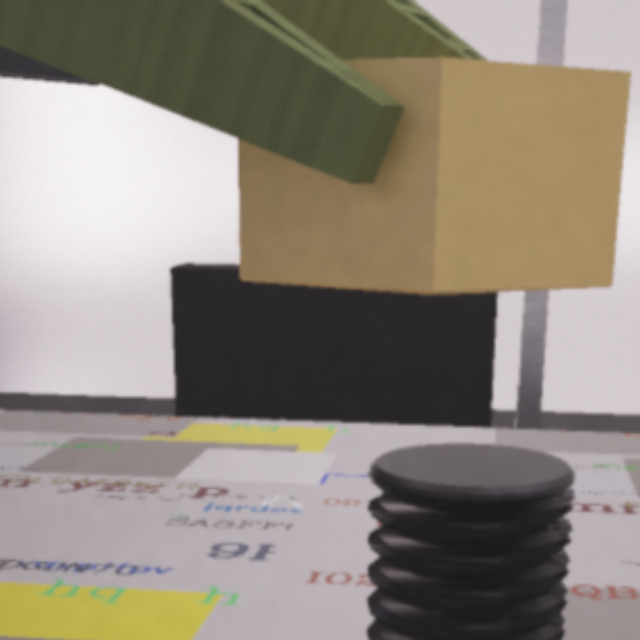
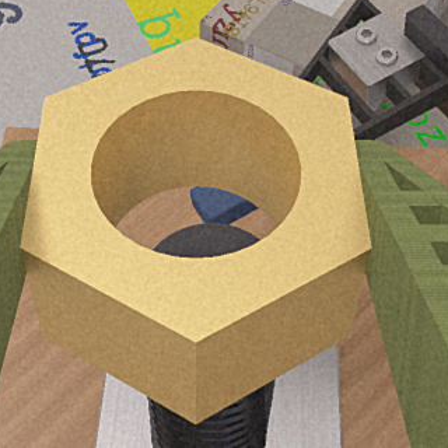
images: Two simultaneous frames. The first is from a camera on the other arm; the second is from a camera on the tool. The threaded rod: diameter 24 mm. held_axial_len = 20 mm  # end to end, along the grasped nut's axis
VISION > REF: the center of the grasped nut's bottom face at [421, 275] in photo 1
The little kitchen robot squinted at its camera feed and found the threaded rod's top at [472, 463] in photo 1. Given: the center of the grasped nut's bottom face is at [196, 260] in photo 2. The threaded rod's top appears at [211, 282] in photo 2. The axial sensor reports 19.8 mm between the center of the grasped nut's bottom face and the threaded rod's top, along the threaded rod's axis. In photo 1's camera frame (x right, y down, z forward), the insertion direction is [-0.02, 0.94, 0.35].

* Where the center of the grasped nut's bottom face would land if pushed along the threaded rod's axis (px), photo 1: [416, 450]
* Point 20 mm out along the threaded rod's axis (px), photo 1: [480, 278]
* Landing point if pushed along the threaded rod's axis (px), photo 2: [196, 331]

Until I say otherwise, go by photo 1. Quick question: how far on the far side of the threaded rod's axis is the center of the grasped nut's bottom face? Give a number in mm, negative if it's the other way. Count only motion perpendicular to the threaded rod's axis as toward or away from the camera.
5.8

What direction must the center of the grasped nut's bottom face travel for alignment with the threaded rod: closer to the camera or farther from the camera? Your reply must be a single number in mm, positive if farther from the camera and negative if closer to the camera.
-5.8
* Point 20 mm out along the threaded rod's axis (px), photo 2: [213, 208]
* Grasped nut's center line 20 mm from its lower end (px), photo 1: [427, 79]
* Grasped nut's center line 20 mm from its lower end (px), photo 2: [196, 169]

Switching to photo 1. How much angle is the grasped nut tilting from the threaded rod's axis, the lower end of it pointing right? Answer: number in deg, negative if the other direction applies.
-0.3
